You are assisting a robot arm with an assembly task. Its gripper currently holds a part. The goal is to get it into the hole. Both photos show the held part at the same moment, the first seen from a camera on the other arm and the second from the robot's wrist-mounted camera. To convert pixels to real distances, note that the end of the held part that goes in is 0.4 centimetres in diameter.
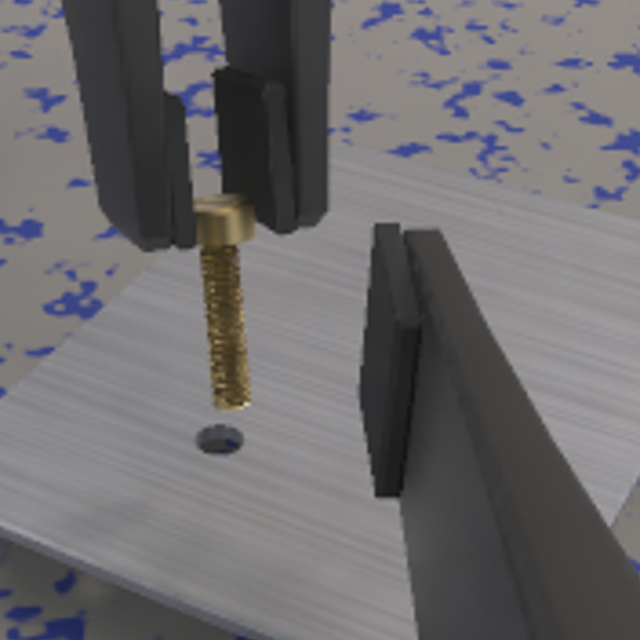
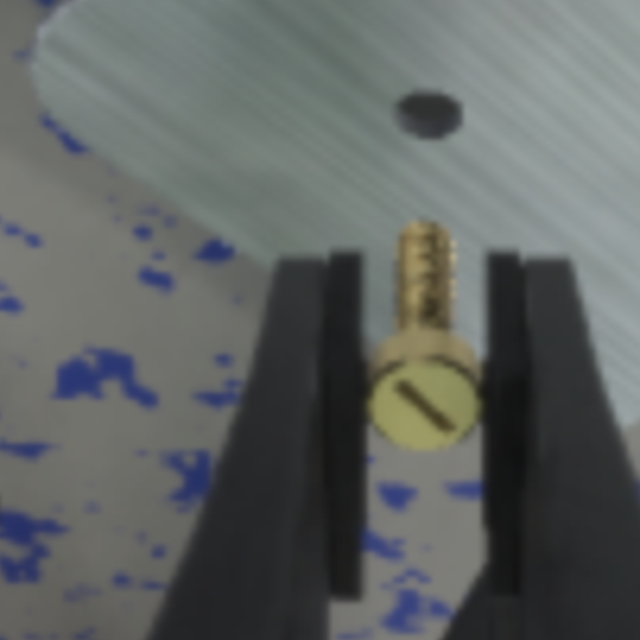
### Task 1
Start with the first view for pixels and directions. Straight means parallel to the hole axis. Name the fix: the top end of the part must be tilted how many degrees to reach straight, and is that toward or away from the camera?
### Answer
18.4 degrees toward the camera

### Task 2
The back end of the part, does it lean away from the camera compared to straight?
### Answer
Yes

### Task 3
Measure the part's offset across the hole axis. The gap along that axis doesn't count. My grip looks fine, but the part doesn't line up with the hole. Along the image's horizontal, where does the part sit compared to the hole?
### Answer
To the right of it.

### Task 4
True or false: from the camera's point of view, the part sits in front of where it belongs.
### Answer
True

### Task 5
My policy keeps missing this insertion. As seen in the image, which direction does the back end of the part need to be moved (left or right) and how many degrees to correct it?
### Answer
Right, 3.9 degrees

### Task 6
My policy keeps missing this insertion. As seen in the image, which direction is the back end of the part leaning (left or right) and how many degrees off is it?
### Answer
Left, 3.9 degrees
